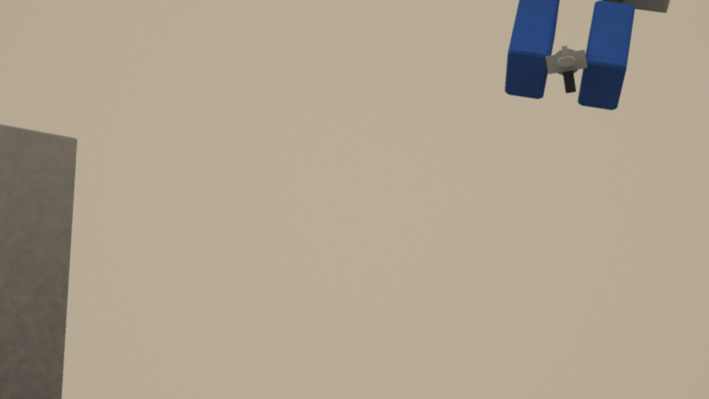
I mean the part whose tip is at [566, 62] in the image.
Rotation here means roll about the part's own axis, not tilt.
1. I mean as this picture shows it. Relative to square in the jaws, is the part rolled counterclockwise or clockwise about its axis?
counterclockwise
